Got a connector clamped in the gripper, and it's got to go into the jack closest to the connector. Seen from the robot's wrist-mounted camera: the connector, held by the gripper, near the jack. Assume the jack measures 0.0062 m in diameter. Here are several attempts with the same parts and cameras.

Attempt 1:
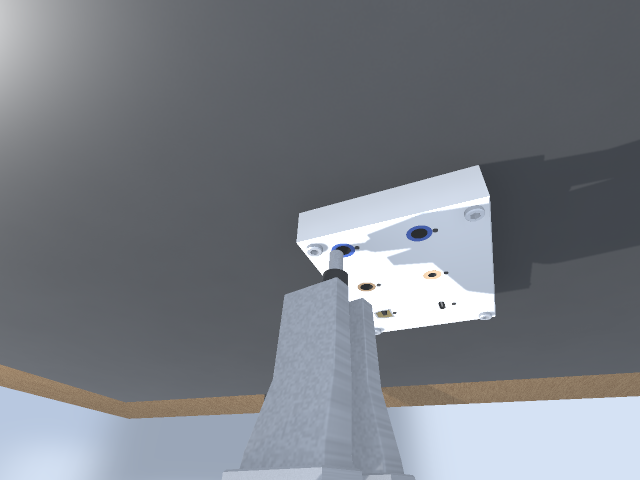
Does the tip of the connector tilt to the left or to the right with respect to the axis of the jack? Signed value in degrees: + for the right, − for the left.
2
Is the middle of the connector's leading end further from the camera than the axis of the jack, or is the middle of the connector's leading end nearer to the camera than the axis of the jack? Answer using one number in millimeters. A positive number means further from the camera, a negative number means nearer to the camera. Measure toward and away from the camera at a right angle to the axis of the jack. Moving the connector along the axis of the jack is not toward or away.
-0.4
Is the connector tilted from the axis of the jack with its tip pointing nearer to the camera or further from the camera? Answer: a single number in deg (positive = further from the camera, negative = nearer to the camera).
0
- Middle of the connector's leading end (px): (336, 252)
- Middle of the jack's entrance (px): (343, 250)
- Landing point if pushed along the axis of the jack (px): (336, 249)

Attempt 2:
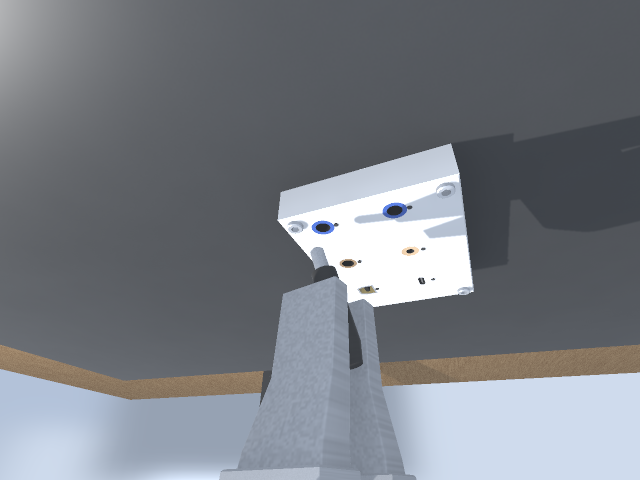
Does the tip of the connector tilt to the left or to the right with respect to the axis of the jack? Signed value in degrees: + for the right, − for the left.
-16
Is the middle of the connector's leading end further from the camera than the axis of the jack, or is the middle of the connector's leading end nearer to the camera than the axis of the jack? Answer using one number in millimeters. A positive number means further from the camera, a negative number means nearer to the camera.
-1.8
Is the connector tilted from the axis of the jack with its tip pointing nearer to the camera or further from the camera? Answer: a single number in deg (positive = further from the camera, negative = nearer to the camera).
3
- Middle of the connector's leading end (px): (316, 249)
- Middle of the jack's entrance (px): (323, 227)
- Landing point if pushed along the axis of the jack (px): (317, 225)

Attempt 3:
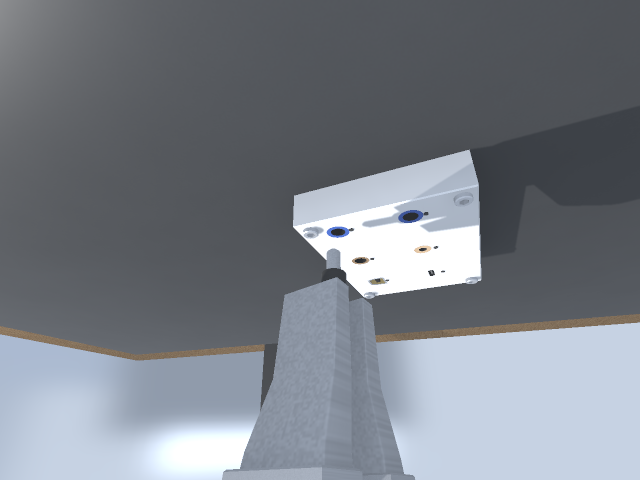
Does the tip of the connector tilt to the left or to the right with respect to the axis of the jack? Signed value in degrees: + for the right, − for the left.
1
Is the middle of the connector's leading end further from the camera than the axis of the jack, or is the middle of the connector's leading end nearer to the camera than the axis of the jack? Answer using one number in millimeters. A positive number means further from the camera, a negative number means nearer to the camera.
-3.0
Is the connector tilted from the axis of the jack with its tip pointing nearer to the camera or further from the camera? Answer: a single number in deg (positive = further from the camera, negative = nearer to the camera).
9
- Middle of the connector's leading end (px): (333, 251)
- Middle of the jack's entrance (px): (338, 232)
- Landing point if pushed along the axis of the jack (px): (332, 228)

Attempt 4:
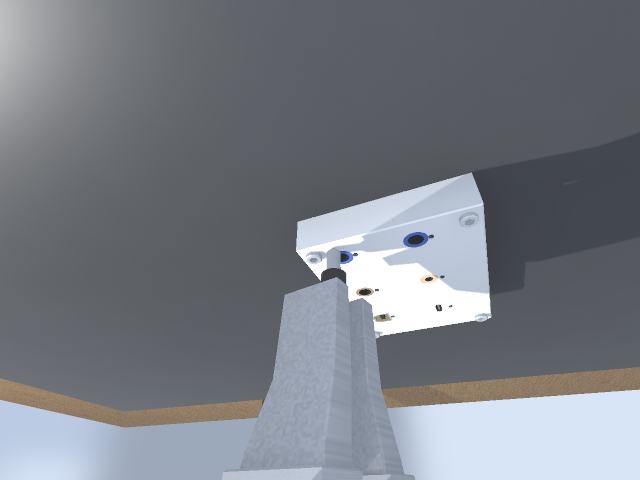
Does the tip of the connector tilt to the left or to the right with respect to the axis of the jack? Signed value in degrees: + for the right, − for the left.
1
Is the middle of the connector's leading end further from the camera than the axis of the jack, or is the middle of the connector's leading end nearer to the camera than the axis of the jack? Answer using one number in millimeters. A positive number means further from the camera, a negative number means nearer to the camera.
-5.2
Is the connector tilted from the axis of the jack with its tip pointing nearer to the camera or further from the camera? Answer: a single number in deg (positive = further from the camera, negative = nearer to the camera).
-1
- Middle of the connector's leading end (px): (333, 251)
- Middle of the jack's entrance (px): (341, 257)
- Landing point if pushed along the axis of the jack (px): (333, 250)

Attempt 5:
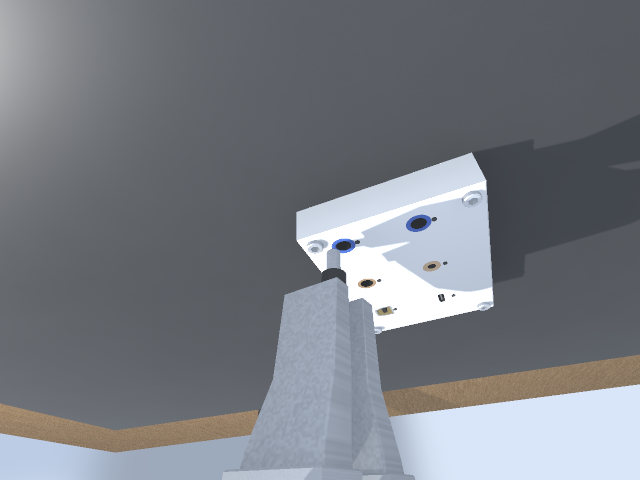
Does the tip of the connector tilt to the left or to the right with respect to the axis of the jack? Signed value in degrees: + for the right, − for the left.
4
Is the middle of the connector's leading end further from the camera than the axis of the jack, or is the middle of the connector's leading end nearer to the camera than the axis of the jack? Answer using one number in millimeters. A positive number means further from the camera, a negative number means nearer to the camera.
0.2
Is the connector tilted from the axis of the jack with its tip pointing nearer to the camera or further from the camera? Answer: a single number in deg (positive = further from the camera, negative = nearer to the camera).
-2
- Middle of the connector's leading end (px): (333, 251)
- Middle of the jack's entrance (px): (343, 245)
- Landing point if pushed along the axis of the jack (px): (333, 247)

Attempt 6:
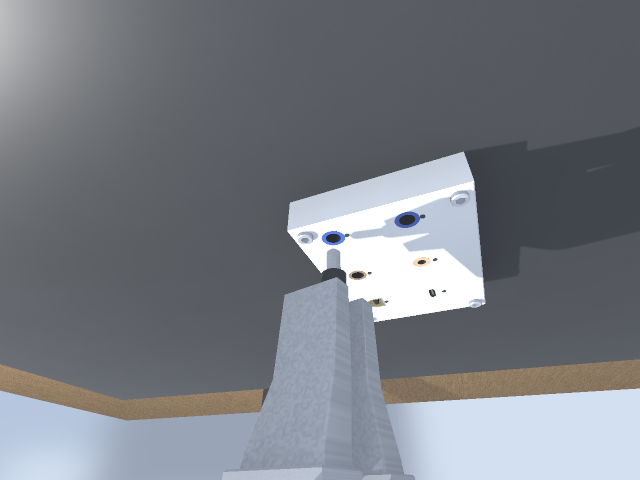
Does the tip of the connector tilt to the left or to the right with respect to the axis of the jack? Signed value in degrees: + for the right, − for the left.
0
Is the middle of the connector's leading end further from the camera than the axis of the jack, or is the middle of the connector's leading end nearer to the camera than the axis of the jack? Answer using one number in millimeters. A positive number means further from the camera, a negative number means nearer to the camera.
0.0
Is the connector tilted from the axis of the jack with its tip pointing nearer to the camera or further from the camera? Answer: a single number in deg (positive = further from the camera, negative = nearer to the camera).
0
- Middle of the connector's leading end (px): (333, 251)
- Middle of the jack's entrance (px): (333, 238)
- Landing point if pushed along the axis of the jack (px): (333, 238)

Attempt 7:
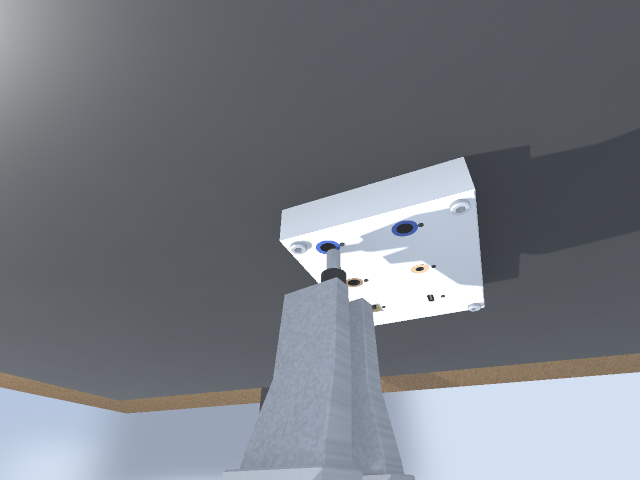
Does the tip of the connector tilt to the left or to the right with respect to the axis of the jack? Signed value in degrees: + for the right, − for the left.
1
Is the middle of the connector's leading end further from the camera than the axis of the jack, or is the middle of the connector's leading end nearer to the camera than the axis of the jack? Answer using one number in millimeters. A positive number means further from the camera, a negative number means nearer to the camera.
2.5
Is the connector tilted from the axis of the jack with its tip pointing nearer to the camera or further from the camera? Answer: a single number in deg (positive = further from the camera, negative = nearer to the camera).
2
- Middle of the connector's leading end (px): (333, 251)
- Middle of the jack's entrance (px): (328, 247)
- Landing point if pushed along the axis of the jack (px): (333, 250)

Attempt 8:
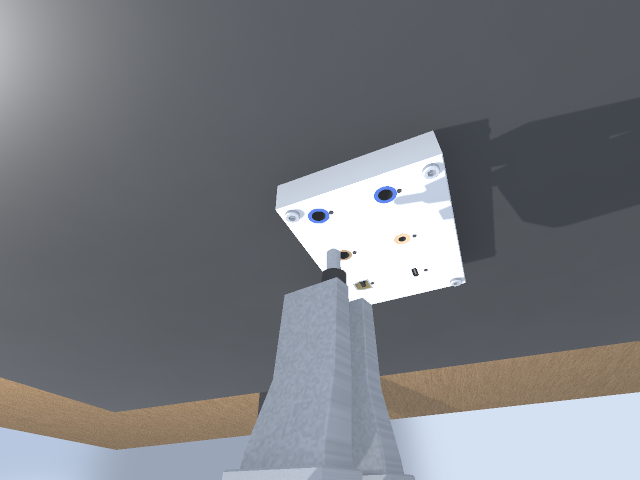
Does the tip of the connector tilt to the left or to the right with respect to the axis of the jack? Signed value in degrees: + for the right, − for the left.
2
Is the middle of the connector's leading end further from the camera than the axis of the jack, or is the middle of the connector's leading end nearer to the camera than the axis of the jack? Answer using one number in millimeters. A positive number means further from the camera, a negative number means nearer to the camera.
-1.6
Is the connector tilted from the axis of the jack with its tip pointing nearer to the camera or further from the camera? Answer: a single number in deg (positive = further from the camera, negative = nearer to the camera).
-3
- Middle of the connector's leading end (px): (333, 251)
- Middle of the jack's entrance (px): (318, 216)
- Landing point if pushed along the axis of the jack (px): (331, 212)
